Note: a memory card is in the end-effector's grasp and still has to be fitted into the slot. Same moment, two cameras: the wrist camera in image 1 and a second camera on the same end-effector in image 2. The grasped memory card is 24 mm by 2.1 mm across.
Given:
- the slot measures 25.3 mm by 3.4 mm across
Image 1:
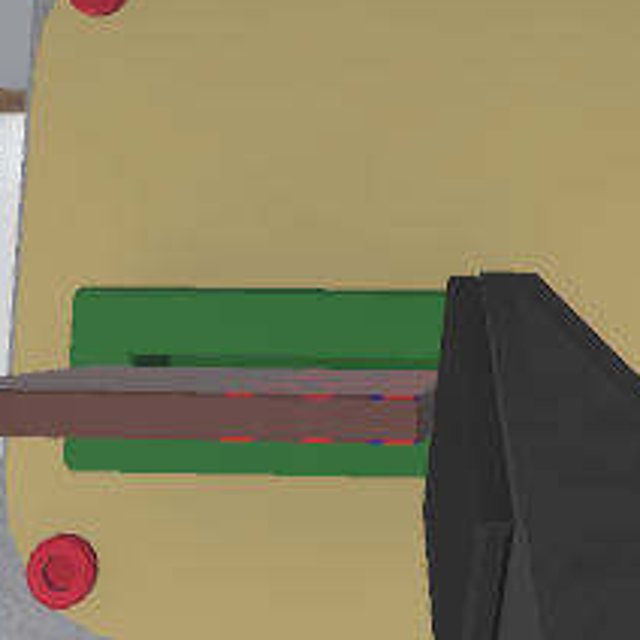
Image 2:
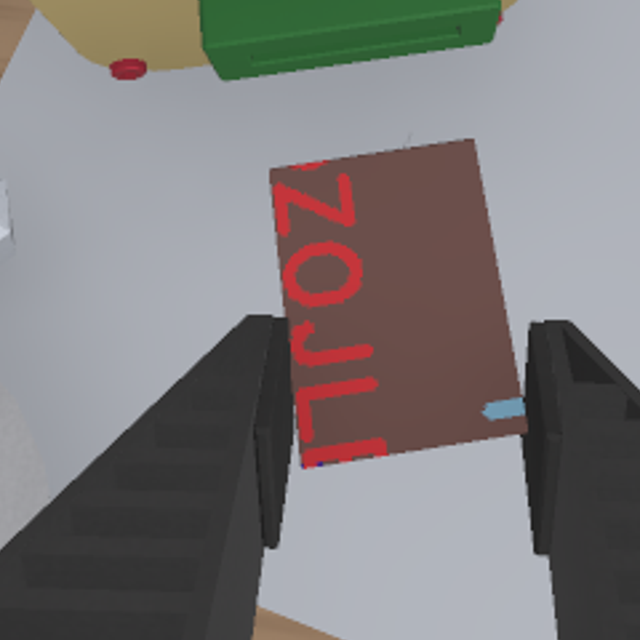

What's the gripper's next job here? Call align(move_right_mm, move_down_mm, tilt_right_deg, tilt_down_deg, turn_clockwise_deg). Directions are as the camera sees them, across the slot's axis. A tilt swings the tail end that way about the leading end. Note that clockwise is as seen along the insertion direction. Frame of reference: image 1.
align(0.1, 0.3, 0, 0, 0)
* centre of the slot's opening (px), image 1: (301, 381)
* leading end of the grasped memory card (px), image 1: (271, 385)
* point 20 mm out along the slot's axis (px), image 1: (256, 395)
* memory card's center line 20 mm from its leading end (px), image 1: (210, 401)
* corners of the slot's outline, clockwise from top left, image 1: (133, 354), (474, 359), (473, 408), (130, 402)
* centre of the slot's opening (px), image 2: (355, 46)
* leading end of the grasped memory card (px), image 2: (371, 154)
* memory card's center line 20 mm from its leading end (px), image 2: (398, 332)
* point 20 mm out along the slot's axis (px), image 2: (378, 210)
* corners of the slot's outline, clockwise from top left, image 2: (249, 56), (459, 26), (457, 36), (253, 65)
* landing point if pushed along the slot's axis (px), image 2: (356, 46)
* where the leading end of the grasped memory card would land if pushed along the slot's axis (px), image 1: (299, 376)
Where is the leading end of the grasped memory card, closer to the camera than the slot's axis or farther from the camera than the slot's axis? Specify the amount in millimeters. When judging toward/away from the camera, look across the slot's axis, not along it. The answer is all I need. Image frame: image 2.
0.3 mm farther
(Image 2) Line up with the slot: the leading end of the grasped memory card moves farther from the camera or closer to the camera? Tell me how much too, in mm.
0.3 mm closer
